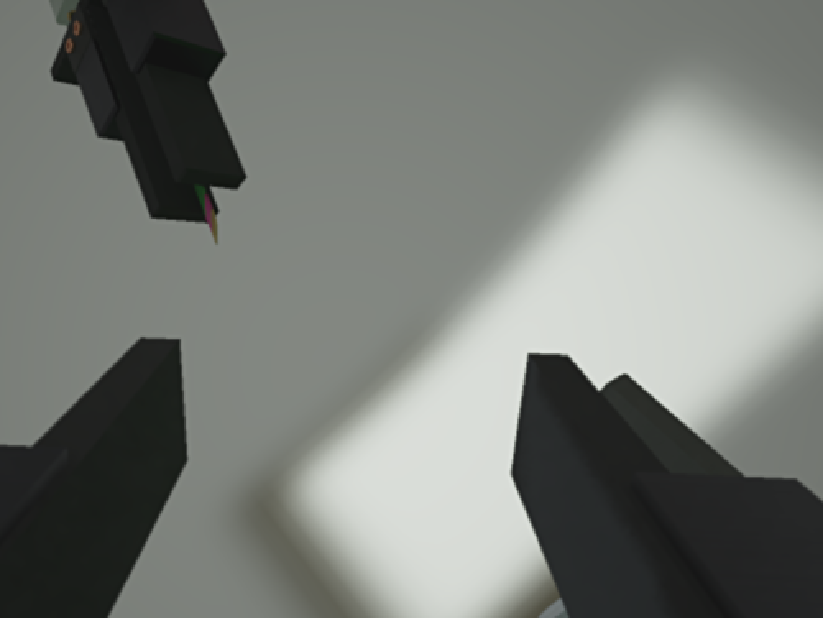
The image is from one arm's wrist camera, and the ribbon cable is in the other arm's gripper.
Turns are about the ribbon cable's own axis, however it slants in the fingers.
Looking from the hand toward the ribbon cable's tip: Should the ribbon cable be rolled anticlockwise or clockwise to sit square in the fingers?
Anticlockwise
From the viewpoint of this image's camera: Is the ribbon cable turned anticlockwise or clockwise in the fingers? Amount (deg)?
Anticlockwise, 31°
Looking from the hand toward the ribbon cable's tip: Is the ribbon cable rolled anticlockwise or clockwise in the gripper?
Clockwise
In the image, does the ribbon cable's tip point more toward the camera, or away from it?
Toward
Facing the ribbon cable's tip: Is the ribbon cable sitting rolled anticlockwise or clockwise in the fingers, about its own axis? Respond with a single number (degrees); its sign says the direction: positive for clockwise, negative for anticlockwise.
-31
